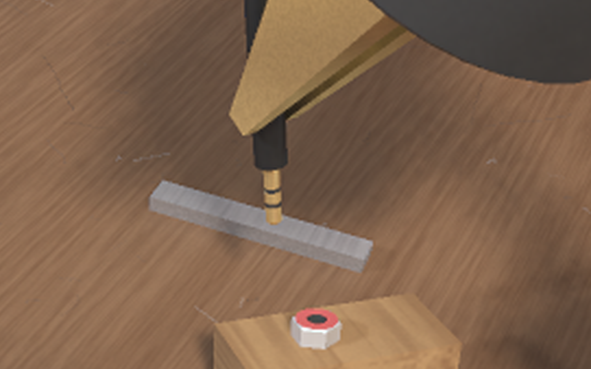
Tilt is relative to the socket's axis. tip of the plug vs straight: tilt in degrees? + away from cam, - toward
+5°
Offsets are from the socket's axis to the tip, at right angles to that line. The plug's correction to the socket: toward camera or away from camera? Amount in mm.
Toward camera, 21.4 mm.
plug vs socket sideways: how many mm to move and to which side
10.5 mm, right
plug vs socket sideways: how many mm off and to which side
10.5 mm, left
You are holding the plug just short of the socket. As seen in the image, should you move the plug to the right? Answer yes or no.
Yes
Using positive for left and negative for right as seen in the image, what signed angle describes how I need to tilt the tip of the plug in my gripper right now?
5°
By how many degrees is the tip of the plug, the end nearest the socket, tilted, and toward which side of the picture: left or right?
5° to the right
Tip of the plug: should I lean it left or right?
Left.
